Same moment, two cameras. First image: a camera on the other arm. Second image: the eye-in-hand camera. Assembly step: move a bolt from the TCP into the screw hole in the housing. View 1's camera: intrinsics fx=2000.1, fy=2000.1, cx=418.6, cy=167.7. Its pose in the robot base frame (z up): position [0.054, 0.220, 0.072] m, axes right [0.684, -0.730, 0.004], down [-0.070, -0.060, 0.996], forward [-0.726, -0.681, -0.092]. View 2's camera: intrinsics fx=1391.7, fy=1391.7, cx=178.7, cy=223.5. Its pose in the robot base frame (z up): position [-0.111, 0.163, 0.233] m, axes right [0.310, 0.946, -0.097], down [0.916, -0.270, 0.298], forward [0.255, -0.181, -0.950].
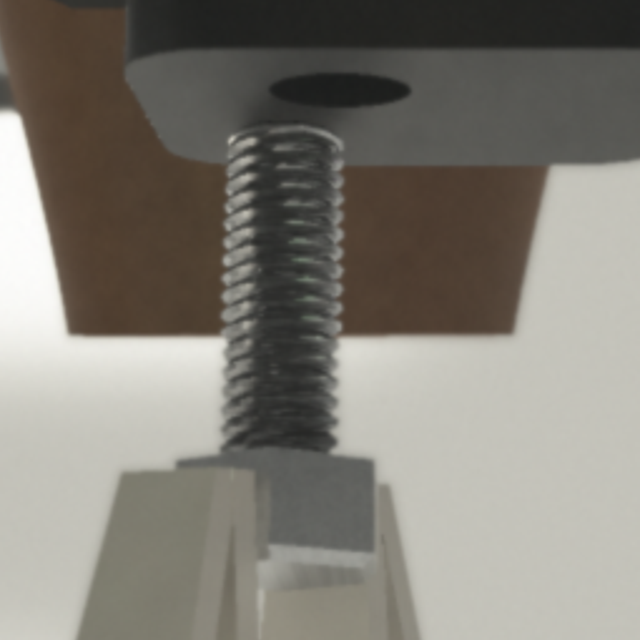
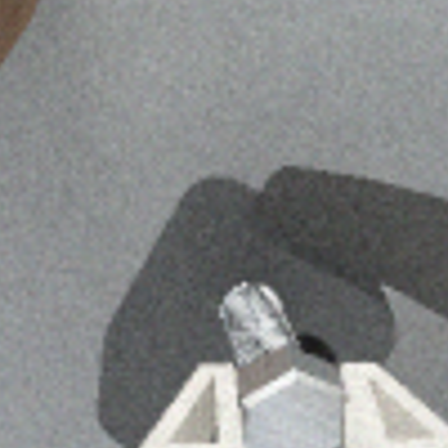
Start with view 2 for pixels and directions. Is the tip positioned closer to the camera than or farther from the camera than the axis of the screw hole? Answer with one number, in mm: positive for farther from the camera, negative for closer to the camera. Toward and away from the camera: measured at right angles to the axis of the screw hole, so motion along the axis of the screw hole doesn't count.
-10.0

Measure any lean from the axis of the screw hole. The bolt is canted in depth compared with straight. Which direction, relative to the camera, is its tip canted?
Toward the camera

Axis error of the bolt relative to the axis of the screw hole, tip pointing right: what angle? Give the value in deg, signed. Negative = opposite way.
-6

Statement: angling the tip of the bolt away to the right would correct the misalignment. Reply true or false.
true

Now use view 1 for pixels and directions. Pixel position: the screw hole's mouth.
[340, 90]

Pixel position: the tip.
[285, 139]

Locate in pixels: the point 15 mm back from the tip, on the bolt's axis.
[281, 354]

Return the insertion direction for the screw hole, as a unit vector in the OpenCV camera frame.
[0.00, -0.98, 0.21]

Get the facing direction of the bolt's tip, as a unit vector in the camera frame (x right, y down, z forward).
[0.00, -0.94, 0.35]

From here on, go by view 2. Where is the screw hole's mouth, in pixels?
[303, 364]

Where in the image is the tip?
[249, 307]

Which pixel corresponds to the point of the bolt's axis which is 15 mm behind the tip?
[271, 363]

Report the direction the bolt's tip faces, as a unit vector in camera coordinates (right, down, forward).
[-0.13, -0.41, 0.90]

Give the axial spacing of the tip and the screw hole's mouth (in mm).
0.7

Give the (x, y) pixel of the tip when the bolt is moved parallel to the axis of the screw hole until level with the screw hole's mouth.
[249, 305]

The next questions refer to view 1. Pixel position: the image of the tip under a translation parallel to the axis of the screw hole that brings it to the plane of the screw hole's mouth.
[285, 130]

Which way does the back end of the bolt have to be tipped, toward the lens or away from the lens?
Away from the lens
